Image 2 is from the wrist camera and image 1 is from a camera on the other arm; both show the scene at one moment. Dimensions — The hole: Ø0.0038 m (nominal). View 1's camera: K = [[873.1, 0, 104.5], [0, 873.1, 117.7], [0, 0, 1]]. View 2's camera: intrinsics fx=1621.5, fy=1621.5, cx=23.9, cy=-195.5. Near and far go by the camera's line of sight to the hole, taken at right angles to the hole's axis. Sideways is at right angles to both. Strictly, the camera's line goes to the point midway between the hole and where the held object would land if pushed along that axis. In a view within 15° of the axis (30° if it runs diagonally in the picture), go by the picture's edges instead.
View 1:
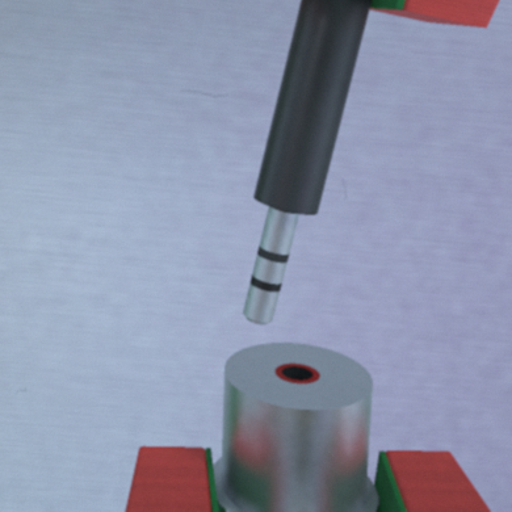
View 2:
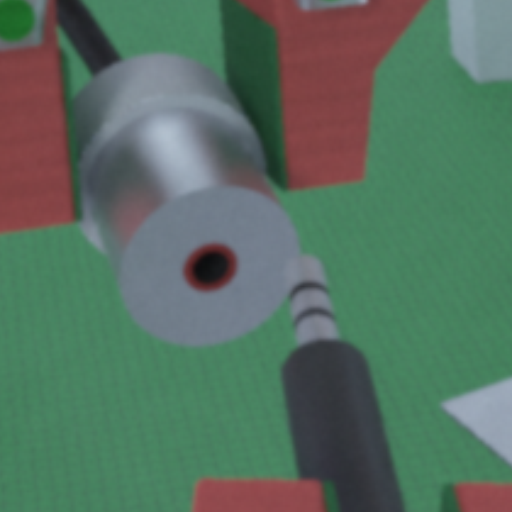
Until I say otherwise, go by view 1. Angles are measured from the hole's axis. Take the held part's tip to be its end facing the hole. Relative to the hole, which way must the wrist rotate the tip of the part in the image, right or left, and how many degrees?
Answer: Right, 11.2 degrees
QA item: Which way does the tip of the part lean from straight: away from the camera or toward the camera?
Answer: The tip leans 3.8° toward the camera.
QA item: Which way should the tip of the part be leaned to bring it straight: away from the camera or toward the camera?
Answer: The tip should be leaned 3.8° away from the camera.
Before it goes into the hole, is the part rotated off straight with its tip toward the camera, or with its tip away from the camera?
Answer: It's rotated with its tip toward the camera.
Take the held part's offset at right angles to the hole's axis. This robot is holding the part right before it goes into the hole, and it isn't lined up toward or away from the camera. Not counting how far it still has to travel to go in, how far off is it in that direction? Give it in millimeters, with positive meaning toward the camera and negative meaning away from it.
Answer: +6.2 mm
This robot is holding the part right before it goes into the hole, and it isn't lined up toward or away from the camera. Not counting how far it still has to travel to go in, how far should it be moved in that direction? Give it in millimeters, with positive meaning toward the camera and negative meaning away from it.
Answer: -6.2 mm
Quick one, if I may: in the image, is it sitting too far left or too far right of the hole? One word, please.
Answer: left
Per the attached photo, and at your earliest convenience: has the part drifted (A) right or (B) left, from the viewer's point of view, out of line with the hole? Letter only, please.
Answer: B
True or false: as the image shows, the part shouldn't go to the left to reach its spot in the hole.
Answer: True
